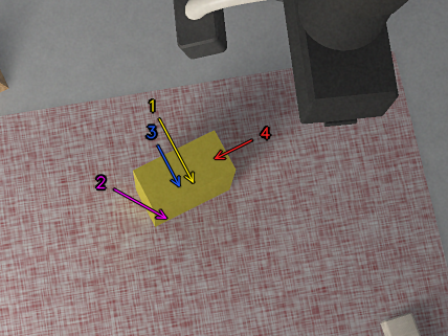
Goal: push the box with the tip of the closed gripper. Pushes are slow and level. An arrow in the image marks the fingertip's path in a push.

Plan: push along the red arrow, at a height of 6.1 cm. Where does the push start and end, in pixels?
From (251, 140) to (215, 158)

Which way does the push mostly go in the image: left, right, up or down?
left

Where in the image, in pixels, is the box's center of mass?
(183, 180)

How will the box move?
It slides along with almost no turn.
